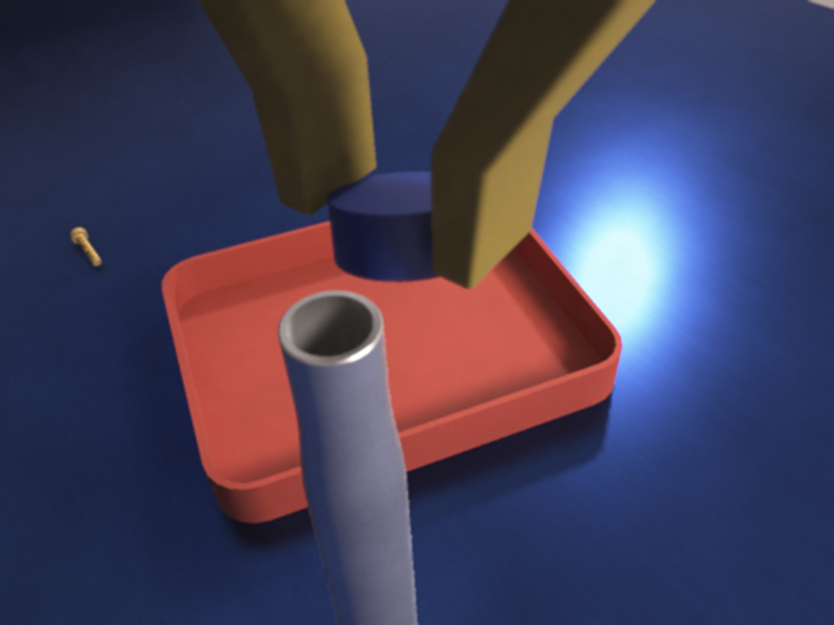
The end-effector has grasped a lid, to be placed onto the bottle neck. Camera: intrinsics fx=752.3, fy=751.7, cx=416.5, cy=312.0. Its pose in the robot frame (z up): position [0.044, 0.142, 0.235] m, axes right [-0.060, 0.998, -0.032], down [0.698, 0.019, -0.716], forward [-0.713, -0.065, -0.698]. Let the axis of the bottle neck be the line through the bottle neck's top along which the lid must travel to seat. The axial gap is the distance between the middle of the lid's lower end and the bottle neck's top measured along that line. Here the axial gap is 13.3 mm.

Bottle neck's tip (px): [330, 324]
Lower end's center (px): [408, 254]
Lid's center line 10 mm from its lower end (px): [404, 198]
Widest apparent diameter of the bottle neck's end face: 106 px
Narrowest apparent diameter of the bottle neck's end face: 73 px
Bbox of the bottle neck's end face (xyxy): [277, 289, 383, 364]
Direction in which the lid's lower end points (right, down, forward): [0.06, 0.91, 0.42]
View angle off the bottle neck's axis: 45°
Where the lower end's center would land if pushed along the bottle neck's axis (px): [410, 309]
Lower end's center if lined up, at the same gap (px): [321, 270]
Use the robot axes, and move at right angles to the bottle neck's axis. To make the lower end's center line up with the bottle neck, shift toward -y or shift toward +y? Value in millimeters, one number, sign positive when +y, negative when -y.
-15
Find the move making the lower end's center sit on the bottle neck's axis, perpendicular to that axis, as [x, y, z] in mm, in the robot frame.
[4.5, -14.5, 0.0]
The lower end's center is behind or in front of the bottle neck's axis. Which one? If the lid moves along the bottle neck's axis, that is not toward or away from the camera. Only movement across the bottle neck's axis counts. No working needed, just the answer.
Behind
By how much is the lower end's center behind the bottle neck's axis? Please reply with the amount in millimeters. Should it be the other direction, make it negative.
2
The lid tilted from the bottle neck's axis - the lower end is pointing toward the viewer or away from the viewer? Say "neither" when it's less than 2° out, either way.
Toward
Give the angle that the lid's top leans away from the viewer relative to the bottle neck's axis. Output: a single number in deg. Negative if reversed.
19
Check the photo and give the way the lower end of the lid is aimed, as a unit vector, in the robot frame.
[0.33, 0.05, -0.94]
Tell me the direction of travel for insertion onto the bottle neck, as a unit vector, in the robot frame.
[0.00, 0.00, -1.00]
